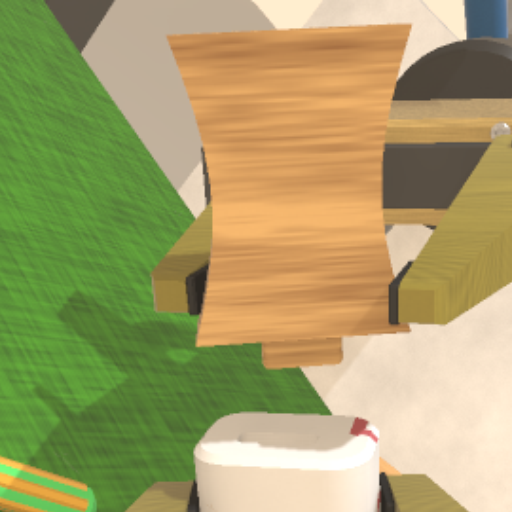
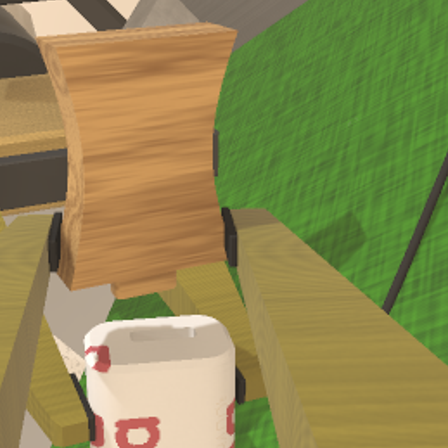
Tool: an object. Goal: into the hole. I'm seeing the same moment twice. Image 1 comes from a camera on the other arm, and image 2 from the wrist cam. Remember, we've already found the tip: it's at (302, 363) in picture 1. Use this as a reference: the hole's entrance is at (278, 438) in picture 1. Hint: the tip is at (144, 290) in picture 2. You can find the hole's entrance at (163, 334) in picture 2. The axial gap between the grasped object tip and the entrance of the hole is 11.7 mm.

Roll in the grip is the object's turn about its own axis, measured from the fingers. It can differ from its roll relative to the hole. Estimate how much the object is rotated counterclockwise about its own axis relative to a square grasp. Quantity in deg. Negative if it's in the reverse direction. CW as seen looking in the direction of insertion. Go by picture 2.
+22
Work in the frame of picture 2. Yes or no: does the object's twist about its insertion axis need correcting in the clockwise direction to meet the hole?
Yes
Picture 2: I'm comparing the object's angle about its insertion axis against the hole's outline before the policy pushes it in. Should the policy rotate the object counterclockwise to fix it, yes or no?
No.
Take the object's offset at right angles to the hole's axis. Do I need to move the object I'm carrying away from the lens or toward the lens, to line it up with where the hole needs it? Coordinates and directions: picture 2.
I need to move it away from the lens.
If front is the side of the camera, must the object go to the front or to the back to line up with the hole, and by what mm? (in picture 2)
To the back, 4.0 mm.
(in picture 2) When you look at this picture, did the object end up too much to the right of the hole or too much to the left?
left
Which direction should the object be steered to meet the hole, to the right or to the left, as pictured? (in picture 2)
It should be steered to the right.
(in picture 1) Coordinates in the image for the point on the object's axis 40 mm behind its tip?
(290, 94)
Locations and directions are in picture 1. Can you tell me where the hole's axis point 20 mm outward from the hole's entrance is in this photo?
(270, 318)
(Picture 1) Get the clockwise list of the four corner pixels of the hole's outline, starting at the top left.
(242, 431), (320, 434), (315, 445), (235, 442)
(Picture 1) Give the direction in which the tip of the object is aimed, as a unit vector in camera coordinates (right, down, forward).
[0.04, 0.91, 0.42]
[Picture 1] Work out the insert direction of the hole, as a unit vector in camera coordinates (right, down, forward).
[0.04, 0.91, 0.42]
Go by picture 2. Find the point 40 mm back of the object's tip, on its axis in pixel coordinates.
(138, 82)
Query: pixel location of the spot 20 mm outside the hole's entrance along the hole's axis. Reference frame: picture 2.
(161, 241)
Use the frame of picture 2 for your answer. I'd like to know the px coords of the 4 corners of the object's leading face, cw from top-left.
(111, 292), (169, 280), (177, 287), (118, 300)
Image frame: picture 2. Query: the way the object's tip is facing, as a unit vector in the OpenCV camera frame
[0.02, 0.94, 0.35]
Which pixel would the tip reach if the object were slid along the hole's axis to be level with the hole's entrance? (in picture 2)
(145, 344)
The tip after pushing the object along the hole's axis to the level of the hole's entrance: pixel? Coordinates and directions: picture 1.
(305, 430)
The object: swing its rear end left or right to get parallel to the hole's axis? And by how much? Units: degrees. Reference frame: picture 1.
0 degrees
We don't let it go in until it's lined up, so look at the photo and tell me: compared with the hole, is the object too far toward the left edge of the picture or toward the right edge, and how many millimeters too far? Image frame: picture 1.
Toward the right edge, 4.6 mm
